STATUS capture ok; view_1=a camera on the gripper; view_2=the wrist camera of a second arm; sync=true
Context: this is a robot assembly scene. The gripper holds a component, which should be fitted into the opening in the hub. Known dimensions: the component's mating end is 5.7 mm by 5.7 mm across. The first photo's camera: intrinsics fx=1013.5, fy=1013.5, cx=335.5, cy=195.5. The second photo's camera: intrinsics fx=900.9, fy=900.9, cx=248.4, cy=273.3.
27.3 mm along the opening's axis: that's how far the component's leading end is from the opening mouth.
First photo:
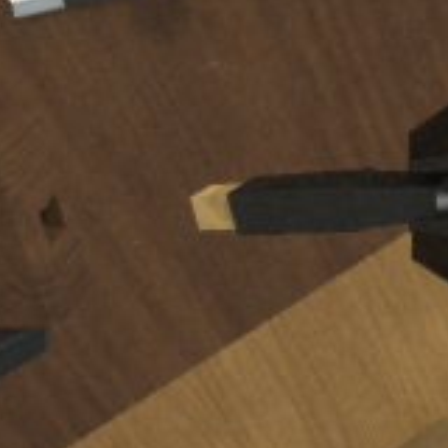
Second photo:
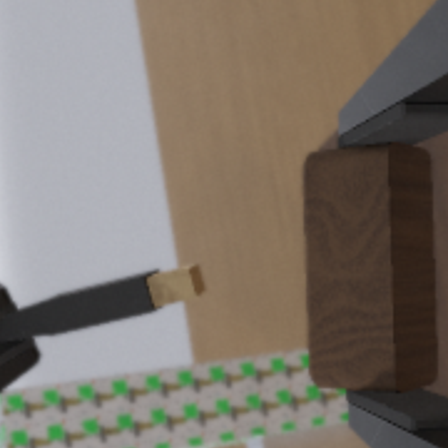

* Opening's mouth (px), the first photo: (53, 220)
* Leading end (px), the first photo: (204, 207)
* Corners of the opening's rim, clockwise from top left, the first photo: (56, 194), (66, 226), (50, 247), (39, 214)
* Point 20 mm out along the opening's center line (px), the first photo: (164, 218)
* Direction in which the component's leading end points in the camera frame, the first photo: [-0.84, 0.04, 0.54]
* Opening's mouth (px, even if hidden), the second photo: (325, 265)
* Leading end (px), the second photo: (197, 280)
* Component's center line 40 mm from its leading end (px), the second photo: (14, 324)
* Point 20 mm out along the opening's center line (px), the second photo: (228, 269)
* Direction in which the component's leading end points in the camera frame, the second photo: [0.92, -0.22, -0.32]
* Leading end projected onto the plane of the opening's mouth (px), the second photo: (326, 276)
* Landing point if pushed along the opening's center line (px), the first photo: (51, 210)

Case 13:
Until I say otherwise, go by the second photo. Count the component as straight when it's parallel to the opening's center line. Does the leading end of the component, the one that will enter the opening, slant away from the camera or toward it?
away

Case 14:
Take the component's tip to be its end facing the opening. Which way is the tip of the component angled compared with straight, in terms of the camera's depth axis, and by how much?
Away from the camera, 16°

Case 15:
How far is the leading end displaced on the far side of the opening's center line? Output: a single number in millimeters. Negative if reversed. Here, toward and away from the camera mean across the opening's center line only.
+0.3

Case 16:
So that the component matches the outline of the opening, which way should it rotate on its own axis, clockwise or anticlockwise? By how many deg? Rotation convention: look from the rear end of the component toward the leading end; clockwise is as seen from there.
Unclear from this view: somewhere between 5 degrees anticlockwise and 34 degrees anticlockwise. I'd look again from closer, or from another side.

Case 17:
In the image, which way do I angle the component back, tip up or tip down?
Tip down

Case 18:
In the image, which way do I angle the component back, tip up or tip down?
Tip down

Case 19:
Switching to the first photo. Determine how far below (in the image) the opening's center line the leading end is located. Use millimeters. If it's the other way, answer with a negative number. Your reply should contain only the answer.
-1.7

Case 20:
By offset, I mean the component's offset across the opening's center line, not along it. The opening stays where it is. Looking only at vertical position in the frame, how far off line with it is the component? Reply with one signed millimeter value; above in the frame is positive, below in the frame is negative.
+1.7 mm
